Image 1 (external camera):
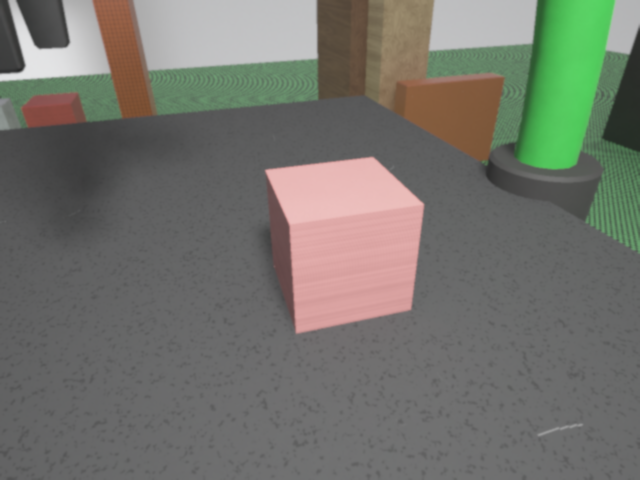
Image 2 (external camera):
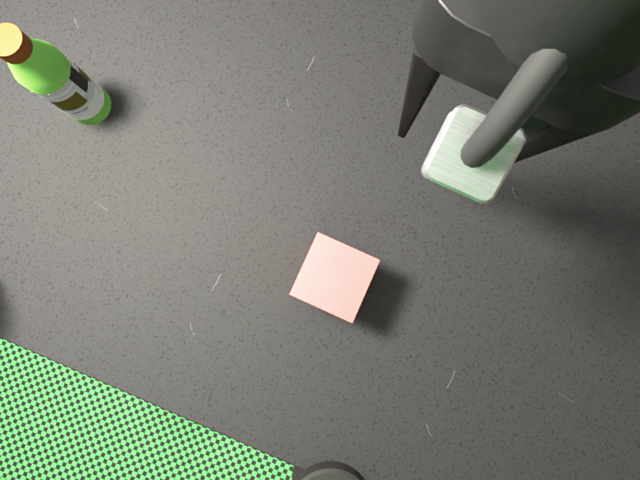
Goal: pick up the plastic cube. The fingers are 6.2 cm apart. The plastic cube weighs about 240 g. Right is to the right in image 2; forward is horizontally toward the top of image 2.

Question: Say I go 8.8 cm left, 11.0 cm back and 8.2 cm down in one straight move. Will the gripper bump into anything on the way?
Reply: Yes.
